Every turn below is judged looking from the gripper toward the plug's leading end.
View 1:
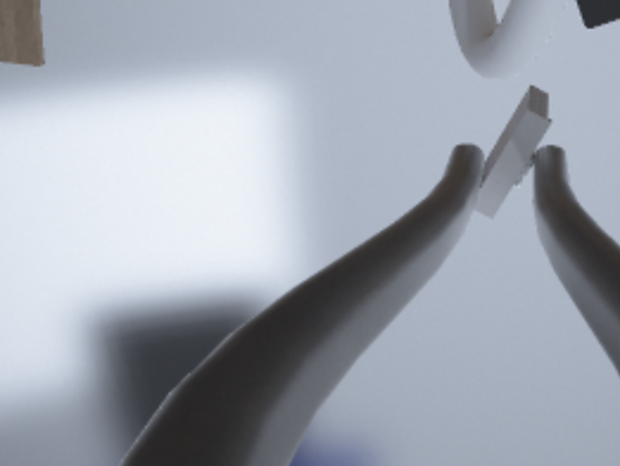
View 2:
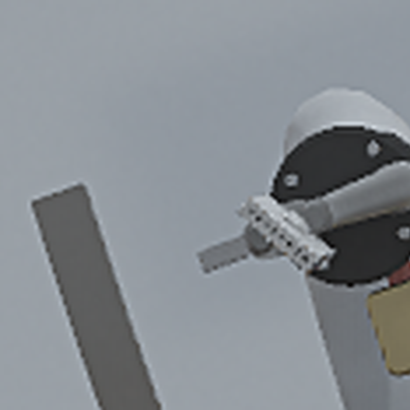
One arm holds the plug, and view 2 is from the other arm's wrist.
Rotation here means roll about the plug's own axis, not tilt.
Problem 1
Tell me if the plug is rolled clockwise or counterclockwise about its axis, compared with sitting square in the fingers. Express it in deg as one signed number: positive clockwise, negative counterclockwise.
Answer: 29

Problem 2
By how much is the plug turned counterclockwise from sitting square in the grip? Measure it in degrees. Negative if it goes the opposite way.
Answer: -29
